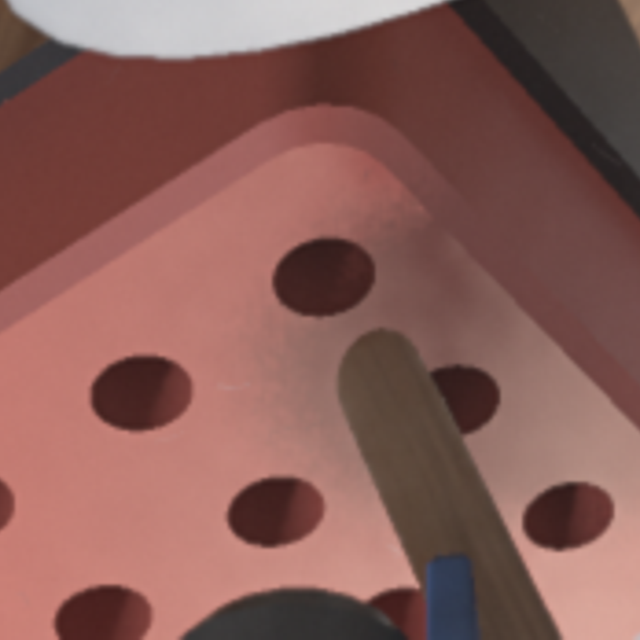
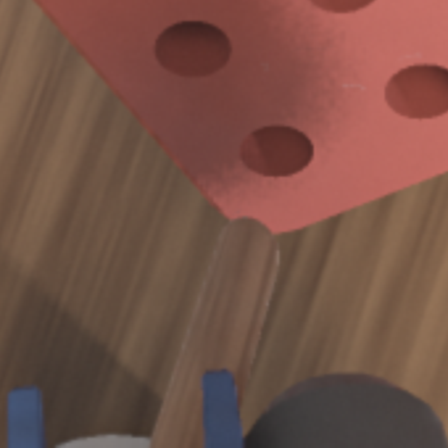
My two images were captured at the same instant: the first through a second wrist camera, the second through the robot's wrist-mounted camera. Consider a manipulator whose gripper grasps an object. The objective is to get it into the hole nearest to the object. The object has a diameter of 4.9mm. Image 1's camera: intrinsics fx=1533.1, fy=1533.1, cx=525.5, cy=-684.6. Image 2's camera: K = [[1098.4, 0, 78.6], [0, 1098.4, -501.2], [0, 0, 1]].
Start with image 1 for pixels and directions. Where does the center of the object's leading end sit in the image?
[363, 344]
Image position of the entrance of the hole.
[324, 277]
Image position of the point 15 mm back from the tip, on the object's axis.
[487, 606]
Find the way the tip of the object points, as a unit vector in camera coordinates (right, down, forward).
[-0.48, -0.28, 0.83]
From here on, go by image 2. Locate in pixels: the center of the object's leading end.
[255, 226]
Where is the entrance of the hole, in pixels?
[276, 151]
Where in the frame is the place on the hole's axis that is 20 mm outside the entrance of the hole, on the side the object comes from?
[314, 429]
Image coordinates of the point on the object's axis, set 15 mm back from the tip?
[196, 424]
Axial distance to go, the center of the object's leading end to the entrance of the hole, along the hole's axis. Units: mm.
5.6 mm
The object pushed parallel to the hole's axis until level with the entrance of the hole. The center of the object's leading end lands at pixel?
[248, 161]
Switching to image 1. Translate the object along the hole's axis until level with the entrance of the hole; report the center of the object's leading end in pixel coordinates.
[361, 257]
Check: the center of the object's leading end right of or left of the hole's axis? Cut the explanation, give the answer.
Right
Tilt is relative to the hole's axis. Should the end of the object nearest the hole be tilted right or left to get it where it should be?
right
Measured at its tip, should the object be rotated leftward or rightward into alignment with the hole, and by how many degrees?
Rightward, 22°
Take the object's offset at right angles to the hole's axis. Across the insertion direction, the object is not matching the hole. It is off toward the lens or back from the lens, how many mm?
Toward the lens, 1.3 mm.
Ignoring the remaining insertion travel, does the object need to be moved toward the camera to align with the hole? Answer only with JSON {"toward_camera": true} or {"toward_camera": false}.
{"toward_camera": false}
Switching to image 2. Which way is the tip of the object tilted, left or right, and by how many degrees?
Right, 21 degrees
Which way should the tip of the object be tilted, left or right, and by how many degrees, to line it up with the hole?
Left, 21 degrees
